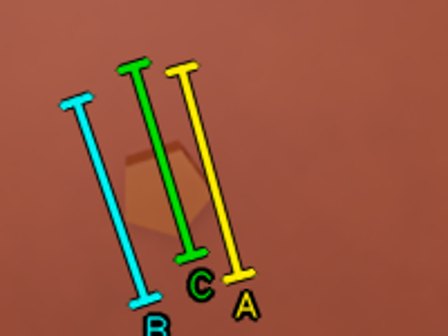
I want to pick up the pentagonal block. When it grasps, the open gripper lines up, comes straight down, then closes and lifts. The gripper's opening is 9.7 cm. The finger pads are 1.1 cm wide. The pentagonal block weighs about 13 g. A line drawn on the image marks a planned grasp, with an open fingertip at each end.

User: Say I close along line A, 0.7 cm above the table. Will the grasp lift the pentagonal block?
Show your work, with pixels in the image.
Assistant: Open fingertips: [181, 69] and [239, 276]
Way in: clear.
The fingers overlap it by 0.7 cm from their tips.
They meet a corner or a slope.
That's too steep for friction to hold.
Answer: No.
